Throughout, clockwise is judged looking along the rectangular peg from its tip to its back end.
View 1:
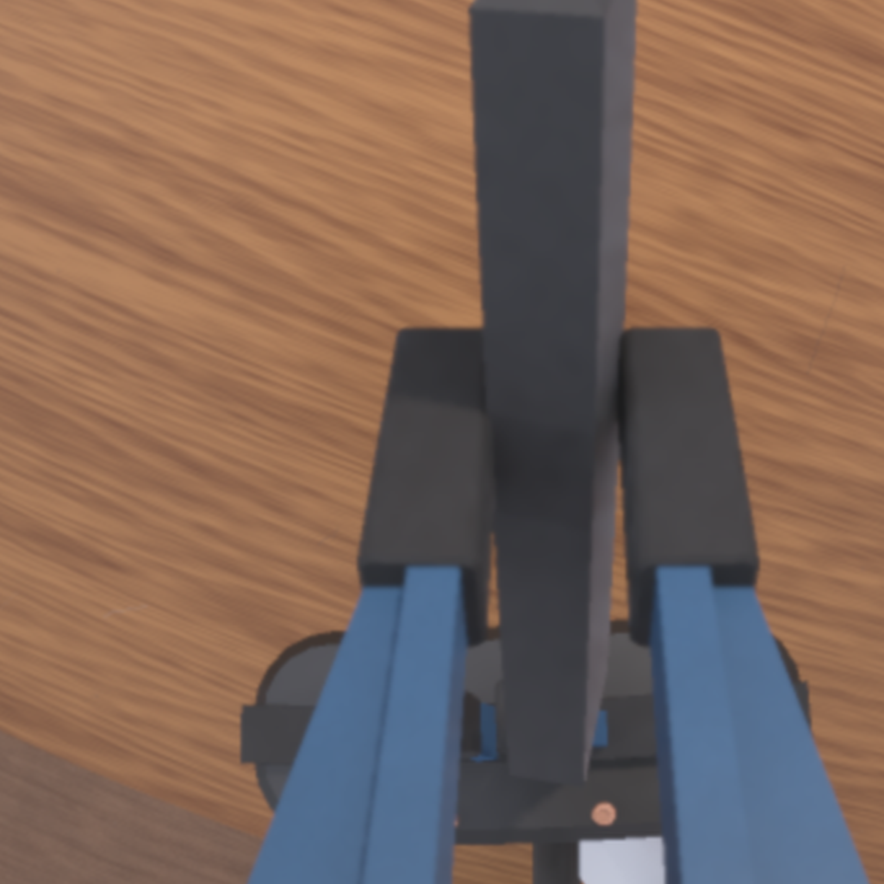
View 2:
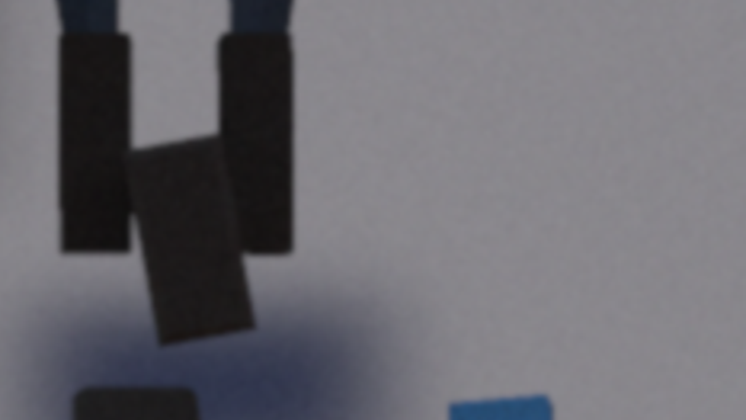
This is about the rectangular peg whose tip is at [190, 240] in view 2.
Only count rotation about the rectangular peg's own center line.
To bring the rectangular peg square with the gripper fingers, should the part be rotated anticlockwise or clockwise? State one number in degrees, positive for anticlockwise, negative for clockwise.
-11
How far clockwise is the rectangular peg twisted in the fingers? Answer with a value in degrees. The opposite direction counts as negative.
-11
